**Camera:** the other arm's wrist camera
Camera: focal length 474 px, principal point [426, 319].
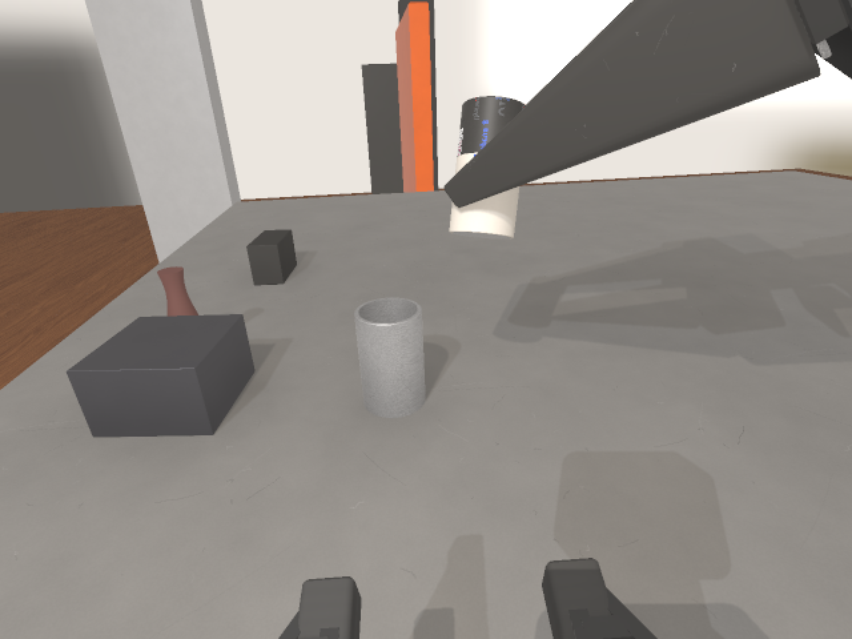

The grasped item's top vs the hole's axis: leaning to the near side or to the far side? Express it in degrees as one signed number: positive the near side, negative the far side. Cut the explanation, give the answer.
-19
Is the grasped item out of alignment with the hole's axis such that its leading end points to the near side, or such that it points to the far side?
Near side
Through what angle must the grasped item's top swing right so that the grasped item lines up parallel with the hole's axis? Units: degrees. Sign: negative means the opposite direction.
-8
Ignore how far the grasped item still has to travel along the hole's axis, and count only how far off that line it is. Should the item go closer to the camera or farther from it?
Farther
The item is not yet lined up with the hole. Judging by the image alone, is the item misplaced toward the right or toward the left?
Toward the right
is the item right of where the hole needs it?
yes
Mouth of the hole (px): [388, 310]
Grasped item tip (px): [481, 235]
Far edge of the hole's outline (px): [390, 298]
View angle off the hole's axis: 66°
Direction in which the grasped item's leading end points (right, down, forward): [-0.10, 0.99, 0.11]
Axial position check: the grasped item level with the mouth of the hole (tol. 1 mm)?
No
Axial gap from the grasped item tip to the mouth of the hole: 39 mm
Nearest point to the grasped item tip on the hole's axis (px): [382, 228]
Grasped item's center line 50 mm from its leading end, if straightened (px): [483, 99]
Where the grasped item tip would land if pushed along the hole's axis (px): [479, 322]
